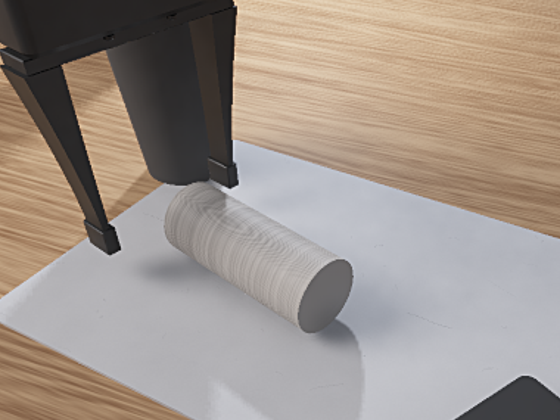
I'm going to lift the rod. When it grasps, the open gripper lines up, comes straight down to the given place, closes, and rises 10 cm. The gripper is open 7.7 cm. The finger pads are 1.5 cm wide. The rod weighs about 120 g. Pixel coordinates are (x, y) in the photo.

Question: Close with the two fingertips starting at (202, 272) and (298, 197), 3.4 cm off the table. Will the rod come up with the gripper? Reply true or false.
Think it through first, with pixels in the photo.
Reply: Way in: clear.
The fingers overlap it by 0.7 cm from their tips.
They meet a corner or a slope.
That's too steep for friction to hold.
Answer: false
